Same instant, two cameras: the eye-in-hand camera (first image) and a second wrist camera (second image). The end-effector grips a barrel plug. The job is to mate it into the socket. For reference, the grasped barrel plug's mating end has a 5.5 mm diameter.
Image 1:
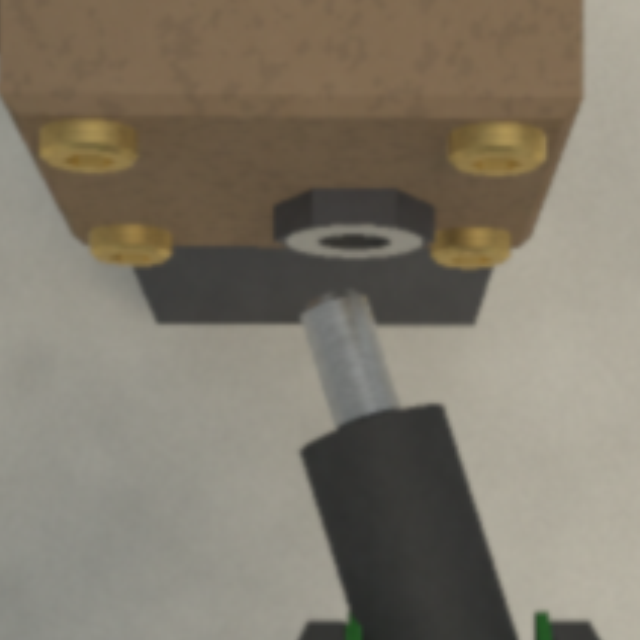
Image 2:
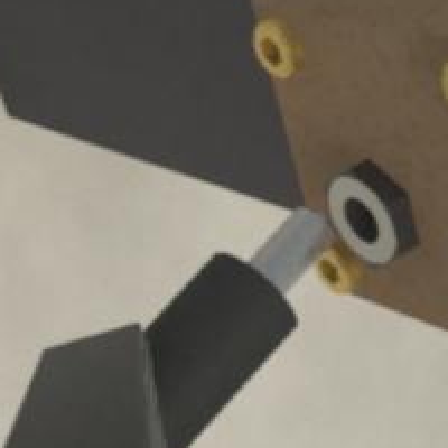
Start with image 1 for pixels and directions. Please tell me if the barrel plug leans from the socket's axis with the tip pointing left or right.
left

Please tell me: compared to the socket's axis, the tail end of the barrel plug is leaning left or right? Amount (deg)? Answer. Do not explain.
17 degrees right

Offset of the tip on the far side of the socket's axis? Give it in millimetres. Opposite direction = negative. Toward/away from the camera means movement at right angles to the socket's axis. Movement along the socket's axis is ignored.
2

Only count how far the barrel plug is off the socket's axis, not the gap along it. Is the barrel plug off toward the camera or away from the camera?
away from the camera

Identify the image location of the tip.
(330, 298)

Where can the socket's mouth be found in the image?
(354, 241)

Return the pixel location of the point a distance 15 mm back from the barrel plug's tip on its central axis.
(387, 477)

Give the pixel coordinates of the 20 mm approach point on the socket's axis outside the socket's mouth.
(353, 495)

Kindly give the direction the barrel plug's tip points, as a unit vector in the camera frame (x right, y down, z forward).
[-0.30, -0.95, 0.09]

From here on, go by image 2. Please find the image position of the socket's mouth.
(361, 220)

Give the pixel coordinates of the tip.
(319, 219)

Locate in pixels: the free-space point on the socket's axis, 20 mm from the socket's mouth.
(220, 306)

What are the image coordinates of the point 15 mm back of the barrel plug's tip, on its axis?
(231, 317)

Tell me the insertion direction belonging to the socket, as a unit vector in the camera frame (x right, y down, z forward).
[0.80, -0.48, 0.35]

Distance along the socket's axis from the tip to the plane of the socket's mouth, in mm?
4 mm

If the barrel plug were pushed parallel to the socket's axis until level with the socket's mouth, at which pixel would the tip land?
(348, 202)

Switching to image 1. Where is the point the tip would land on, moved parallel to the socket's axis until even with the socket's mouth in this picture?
(330, 246)

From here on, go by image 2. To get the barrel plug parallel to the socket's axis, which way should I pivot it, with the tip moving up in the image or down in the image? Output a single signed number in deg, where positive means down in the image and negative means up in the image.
16

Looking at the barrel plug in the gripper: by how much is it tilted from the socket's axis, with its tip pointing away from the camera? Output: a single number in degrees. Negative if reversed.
-8

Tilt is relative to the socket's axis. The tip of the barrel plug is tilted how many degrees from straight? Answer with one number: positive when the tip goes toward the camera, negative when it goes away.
+8°
